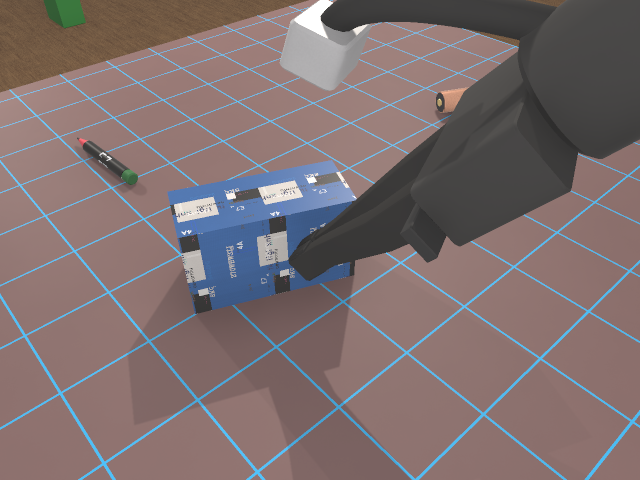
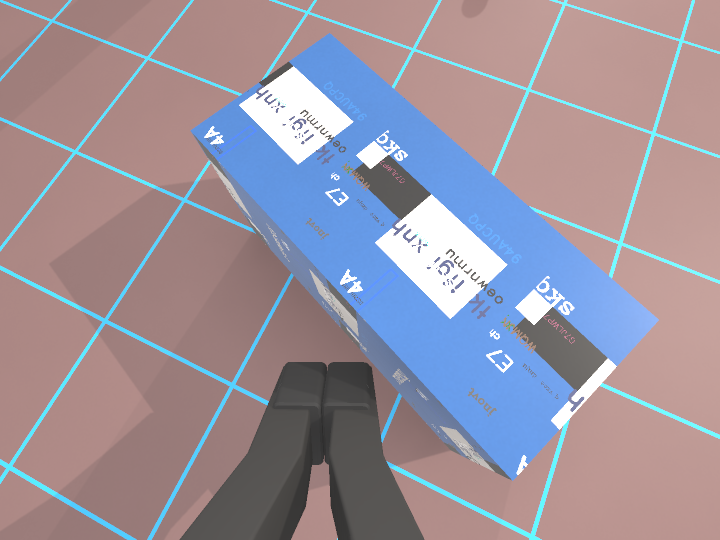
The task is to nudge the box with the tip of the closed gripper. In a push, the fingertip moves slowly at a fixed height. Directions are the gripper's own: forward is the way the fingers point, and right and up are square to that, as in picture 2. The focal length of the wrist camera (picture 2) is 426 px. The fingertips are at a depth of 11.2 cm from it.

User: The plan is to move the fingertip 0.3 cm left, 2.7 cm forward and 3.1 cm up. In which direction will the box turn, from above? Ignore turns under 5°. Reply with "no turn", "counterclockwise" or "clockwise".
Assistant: clockwise
